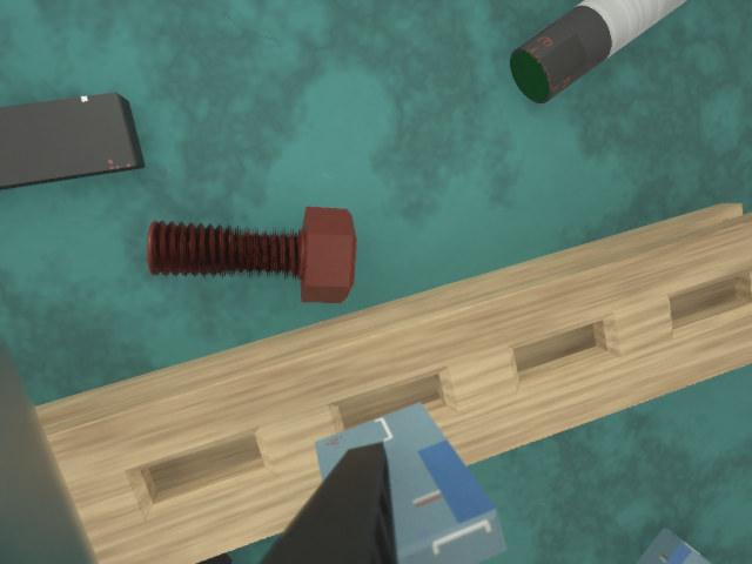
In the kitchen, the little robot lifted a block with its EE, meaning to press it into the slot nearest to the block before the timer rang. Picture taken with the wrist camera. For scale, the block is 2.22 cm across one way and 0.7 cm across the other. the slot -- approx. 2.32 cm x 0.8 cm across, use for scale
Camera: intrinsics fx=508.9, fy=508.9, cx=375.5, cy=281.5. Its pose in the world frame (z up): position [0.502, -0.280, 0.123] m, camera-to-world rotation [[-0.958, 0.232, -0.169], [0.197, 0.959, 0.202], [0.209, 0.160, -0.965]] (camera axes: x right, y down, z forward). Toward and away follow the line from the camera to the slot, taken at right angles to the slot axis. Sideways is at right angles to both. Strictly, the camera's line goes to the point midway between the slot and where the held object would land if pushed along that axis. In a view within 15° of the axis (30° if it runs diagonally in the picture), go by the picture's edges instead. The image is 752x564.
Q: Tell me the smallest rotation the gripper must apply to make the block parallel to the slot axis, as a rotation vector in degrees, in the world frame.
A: [2, 0, 0]

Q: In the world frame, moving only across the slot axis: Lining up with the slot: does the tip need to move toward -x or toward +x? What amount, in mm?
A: 6.8 mm -x

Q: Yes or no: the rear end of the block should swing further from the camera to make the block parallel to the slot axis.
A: No

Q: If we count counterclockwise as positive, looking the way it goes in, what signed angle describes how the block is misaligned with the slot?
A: 2°

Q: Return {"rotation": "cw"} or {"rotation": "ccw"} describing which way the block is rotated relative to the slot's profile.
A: {"rotation": "ccw"}

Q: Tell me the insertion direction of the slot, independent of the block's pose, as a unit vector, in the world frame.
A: [0.00, 0.00, -1.00]

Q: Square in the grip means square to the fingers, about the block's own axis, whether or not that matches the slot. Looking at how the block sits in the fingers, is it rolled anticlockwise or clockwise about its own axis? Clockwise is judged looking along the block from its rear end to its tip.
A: Anticlockwise

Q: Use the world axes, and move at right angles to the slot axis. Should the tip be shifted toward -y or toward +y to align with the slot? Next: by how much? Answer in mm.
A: 0.5 mm -y

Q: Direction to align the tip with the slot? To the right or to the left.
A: Right

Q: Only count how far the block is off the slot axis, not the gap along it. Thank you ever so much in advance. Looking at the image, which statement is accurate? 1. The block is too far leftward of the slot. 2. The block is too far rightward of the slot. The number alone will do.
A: 1

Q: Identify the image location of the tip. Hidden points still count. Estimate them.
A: [372, 435]

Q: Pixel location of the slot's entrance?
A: [395, 409]

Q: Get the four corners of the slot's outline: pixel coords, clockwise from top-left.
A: [339, 409], [441, 376], [449, 409], [348, 443]

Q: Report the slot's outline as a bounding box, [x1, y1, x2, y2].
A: [339, 376, 449, 443]

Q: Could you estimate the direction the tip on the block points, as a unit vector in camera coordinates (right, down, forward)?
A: [-0.22, -0.19, 0.96]

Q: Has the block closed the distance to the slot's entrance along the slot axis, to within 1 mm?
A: No

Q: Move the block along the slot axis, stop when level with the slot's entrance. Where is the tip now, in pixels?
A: [365, 420]
